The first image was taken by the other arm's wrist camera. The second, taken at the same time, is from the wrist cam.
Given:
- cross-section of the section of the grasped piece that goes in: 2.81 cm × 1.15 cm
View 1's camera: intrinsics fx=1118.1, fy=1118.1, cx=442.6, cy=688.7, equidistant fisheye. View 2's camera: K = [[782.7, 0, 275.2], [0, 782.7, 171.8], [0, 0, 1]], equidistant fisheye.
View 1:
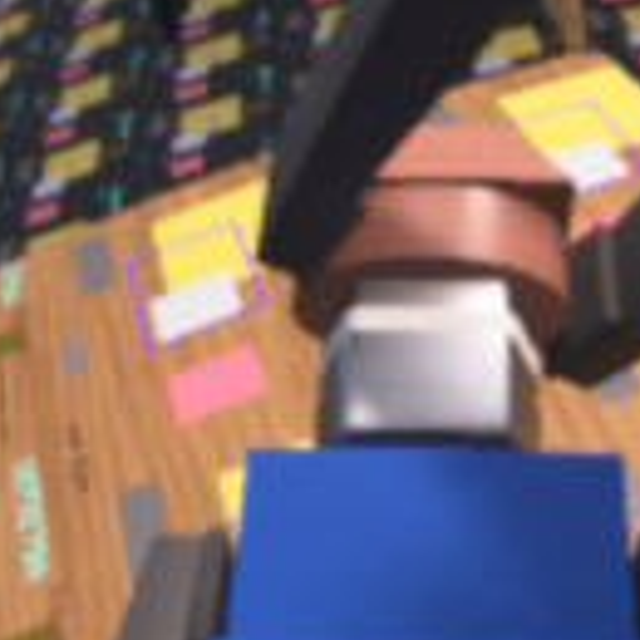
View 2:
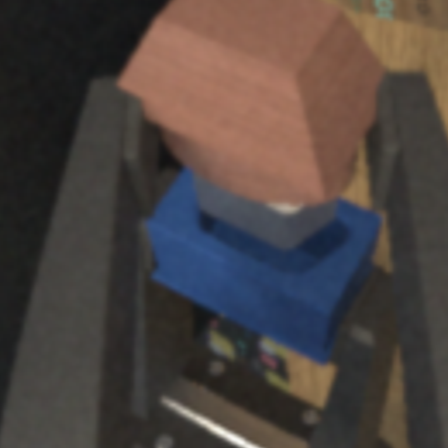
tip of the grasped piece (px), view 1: [427, 455]
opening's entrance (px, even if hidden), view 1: [434, 502]
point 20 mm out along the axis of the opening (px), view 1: [436, 365]
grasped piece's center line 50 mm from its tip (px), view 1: [432, 167]
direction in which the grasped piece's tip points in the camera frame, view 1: [-0.01, 0.93, -0.36]
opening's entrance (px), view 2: [264, 218]
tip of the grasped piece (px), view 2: [256, 207]
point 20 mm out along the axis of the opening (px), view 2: [263, 162]
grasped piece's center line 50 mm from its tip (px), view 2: [249, 20]
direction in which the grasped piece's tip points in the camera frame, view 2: [0.00, 0.54, 0.84]
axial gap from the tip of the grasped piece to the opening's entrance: 0.0057 m
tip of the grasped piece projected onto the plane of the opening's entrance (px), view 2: [257, 222]
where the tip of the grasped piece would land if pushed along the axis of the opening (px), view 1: [426, 496]

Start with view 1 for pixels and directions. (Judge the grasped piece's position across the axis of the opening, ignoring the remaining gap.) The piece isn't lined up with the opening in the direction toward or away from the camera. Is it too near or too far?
Too near

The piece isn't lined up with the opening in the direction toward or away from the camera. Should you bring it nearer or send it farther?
Farther

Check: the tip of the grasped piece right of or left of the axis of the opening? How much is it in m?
left, 0.0009 m

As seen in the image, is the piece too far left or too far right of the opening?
Too far left

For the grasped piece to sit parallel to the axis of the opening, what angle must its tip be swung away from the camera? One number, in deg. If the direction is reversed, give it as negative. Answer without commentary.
0
